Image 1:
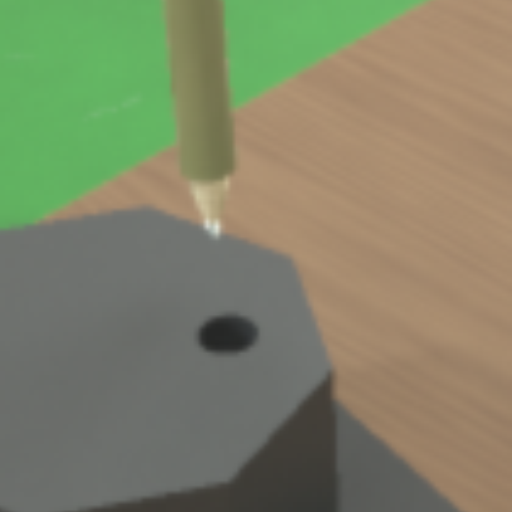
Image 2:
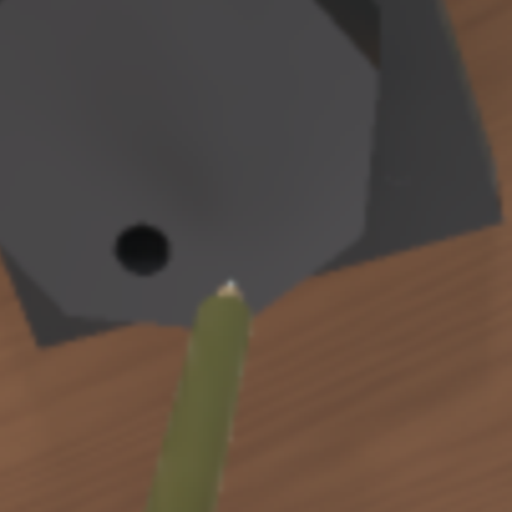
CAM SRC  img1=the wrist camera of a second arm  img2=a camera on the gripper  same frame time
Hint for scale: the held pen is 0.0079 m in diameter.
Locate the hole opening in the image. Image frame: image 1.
(227, 334)

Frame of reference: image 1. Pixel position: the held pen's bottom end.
(214, 235)

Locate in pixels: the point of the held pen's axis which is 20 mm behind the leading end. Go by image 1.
(203, 119)

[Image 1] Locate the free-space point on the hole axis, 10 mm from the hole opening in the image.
(223, 277)

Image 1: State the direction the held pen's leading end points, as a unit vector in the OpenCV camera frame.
[0.02, 0.81, 0.58]

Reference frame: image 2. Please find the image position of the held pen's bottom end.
(231, 284)

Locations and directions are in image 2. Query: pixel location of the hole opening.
(142, 250)

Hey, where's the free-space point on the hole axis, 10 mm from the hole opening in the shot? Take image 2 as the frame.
(133, 277)

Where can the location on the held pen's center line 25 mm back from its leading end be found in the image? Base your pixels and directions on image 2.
(215, 358)

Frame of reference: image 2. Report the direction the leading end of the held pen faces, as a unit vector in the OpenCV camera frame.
[0.23, -0.28, 0.93]

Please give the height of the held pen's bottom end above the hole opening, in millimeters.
6.4

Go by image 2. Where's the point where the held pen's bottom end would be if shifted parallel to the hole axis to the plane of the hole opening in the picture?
(235, 266)

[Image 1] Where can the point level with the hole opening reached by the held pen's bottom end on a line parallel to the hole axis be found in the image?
(217, 271)

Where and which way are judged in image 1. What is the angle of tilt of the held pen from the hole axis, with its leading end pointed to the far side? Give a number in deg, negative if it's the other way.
0.4

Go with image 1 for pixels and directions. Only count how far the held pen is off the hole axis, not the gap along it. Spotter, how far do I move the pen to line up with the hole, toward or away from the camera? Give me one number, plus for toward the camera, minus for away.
+14.1 mm

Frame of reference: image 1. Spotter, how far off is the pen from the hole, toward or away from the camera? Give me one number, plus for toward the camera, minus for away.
-14.1 mm

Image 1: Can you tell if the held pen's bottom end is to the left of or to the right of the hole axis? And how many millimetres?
0.8 mm left

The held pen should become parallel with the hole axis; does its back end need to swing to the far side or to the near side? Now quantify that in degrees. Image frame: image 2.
0.7° to the far side

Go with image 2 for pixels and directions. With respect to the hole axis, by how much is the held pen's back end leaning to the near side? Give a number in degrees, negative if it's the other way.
0.7
